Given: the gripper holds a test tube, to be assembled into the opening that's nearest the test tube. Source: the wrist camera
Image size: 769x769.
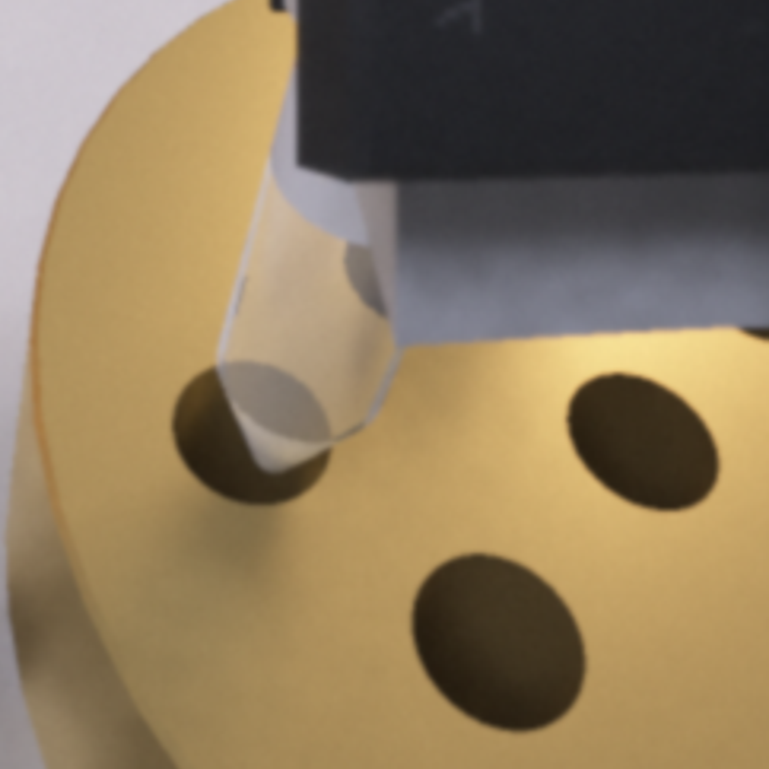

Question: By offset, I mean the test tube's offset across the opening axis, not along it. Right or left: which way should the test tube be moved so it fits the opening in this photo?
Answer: left
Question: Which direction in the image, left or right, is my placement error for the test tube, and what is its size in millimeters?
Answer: Right, 4 mm
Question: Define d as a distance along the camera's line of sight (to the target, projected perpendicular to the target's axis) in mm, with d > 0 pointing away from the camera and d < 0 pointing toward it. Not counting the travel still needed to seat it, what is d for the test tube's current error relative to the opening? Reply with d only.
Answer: -4
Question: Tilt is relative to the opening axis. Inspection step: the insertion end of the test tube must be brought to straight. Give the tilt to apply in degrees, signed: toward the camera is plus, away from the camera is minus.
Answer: -1.9°
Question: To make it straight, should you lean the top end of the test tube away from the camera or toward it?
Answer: toward
